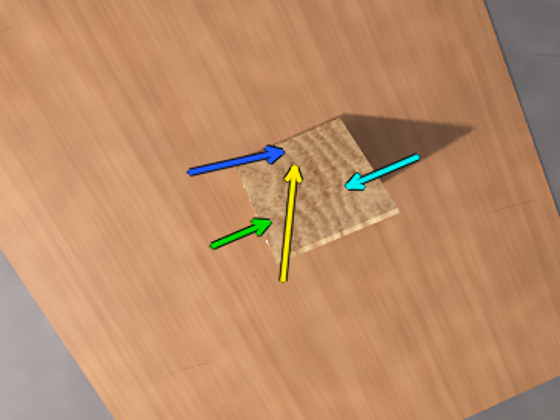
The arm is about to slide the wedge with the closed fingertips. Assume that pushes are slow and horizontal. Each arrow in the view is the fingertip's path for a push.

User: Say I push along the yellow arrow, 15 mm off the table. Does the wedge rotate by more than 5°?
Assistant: Yes
